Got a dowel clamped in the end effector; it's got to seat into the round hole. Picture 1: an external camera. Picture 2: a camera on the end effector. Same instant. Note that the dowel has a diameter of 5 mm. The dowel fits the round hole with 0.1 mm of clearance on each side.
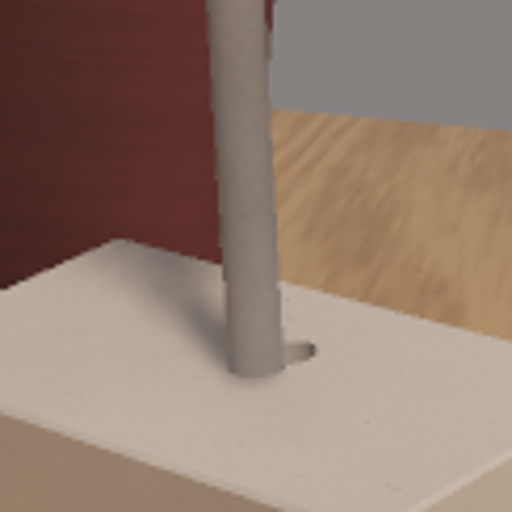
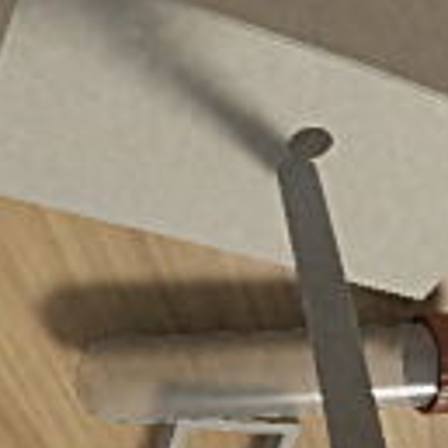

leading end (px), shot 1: (256, 368)
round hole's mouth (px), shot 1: (289, 353)
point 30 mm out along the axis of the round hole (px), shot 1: (246, 38)
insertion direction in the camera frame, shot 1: [0.11, 0.91, 0.40]
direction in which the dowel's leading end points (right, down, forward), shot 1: [0.04, 0.95, 0.30]
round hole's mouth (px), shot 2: (310, 143)
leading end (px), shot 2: (297, 174)
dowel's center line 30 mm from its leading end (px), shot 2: (341, 367)
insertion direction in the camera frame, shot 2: [-0.01, -0.77, 0.64]
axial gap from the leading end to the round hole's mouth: 0 mm
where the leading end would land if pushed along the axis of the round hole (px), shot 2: (296, 171)
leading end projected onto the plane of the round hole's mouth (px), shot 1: (257, 373)
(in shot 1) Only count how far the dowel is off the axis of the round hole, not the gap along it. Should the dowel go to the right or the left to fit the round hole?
It should go to the right.
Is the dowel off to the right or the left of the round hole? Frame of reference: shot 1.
It's off to the left.
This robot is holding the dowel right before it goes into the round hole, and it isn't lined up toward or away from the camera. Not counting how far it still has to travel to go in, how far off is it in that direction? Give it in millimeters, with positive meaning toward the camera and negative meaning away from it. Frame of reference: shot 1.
+4 mm
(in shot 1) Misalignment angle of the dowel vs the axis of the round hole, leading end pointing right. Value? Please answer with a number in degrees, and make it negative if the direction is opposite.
-4.4
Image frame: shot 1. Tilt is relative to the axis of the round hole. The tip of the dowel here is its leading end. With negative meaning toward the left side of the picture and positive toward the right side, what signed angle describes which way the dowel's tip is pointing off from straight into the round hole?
-4.4°
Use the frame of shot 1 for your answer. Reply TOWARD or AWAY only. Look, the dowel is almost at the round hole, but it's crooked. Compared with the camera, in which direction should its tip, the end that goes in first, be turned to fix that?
AWAY
